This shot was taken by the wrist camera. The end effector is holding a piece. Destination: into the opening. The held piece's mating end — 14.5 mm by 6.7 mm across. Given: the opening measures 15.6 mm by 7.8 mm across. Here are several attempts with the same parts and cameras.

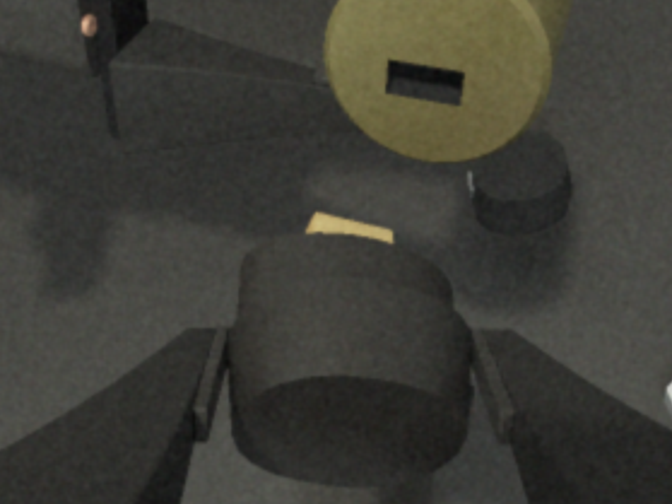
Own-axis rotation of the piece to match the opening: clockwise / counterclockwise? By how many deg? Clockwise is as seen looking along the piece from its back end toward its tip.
counterclockwise, 19°
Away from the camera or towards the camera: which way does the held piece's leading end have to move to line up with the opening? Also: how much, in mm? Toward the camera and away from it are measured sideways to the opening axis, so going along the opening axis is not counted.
towards, 7.4 mm
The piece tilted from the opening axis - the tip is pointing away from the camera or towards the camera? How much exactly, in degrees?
towards, 4°
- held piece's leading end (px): [347, 232]
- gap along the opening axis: 41.8 mm

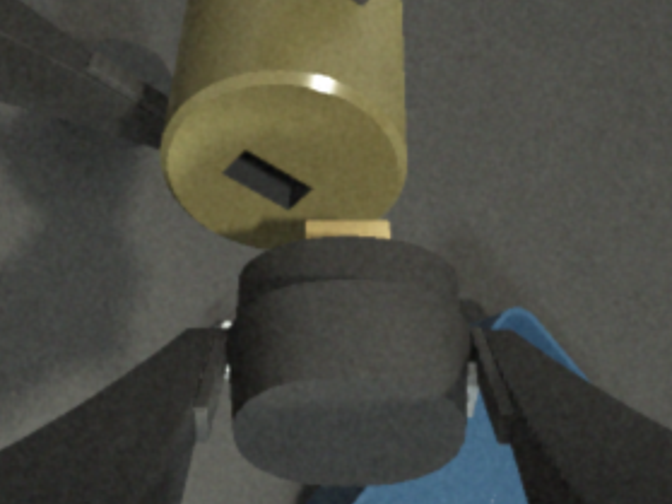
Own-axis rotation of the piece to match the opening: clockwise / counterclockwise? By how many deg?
clockwise, 39°
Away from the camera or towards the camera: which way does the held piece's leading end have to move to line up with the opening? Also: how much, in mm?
away, 0.9 mm
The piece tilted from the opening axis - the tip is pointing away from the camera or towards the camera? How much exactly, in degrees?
towards, 1°
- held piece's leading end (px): [347, 232]
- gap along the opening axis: 12.6 mm
